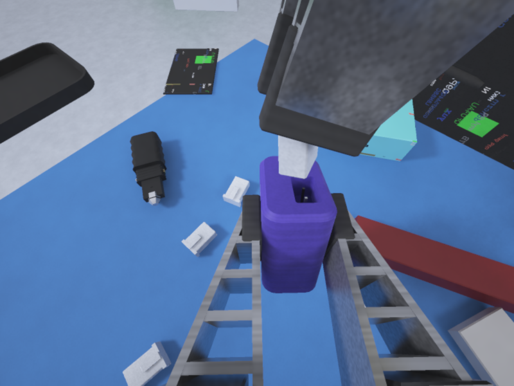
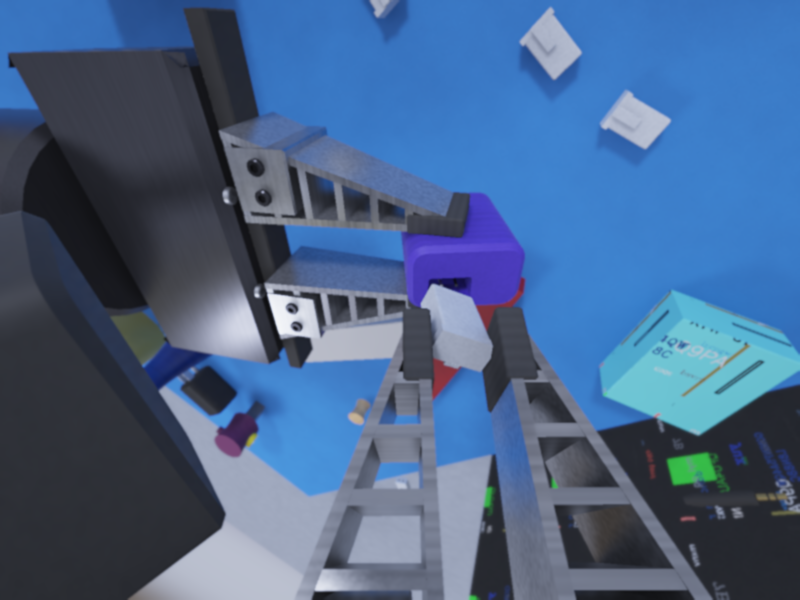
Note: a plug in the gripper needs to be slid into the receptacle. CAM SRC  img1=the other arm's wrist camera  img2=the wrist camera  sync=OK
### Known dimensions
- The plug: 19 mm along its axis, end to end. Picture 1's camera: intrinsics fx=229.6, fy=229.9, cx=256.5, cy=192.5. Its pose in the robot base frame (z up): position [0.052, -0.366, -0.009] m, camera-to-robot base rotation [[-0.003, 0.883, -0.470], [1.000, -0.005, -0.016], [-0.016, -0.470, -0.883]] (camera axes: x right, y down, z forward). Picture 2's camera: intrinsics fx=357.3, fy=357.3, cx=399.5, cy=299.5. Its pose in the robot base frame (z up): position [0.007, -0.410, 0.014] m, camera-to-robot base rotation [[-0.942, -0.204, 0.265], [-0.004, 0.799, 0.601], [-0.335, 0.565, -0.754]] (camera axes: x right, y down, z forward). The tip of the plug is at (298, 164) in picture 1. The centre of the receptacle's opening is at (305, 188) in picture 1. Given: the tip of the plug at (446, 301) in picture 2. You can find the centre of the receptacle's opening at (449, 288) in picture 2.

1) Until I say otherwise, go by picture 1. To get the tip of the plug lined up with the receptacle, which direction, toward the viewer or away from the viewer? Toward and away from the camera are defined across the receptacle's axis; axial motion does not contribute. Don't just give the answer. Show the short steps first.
Picture 1: tip at (298, 164), receptacle at (305, 188)
Picture 2: tip at (446, 301), receptacle at (449, 288)
Let g be the gap along the axis, d the offset away from picture 1's camera, and s the offset to the right in picture 1
s ≈ -2.6 mm
In picture 1 it looks 5.6 mm out along the axis: 0.79 g + 0.61 d + 0.02 s = 5.6
In picture 2 it looks -1.6 mm across the axis (right is positive): 0.87 d - 0.5 s = -1.6
Solving: g = 9.7 mm, d = -3.3 mm
So: Away
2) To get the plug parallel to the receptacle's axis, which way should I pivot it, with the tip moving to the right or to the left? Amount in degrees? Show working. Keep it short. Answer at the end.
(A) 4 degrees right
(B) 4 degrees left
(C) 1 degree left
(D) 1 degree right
Tip at (298, 164)
10 mm back along its center line: (300, 126)
If it were straight, that would be at (303, 126)
The difference has a component of 3.1 px to the left
At about 4.56 px/mm, that's 3.1 / 4.56 = 0.7 mm
Its rear end leans asin(0.7 / 10) = 4° that way, so its tip points to the right
So: B
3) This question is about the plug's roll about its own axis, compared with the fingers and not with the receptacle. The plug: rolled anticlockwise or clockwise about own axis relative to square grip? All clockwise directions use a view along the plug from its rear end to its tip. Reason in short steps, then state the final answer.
Across its tip, its midline runs from (286, 162) to (312, 167)
Square in the fingers, that would run from (285, 165) to (312, 163)
So it's rolled about 25° clockwise
So: Clockwise
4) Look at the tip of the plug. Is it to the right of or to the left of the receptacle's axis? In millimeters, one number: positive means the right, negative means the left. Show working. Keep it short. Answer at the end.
Tip at (298, 164), receptacle at (305, 188)
Gap along the axis ≈ 9.8 mm
Pushed straight in, it lands at (295, 194)
Its miss has a component of 9.4 px to the left
Scale that way ≈ 3.62 px/mm
Offset = 9.4 / 3.62 = 2.6 mm
So: -2.6
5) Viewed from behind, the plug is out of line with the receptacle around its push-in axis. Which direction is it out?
Clockwise
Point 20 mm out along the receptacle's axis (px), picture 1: (316, 120)
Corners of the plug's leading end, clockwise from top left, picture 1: (292, 152), (317, 155), (305, 180), (278, 174)
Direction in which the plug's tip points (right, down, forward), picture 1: [0.08, 0.78, 0.62]
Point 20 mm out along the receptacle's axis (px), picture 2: (463, 338)
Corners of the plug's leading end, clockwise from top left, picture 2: (432, 282), (472, 297), (459, 318), (419, 304)
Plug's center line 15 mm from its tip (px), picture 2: (458, 339)
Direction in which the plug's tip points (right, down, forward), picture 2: [-0.07, -0.55, 0.83]
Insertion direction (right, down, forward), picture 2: [-0.05, -0.60, 0.80]
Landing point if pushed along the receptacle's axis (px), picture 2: (440, 279)
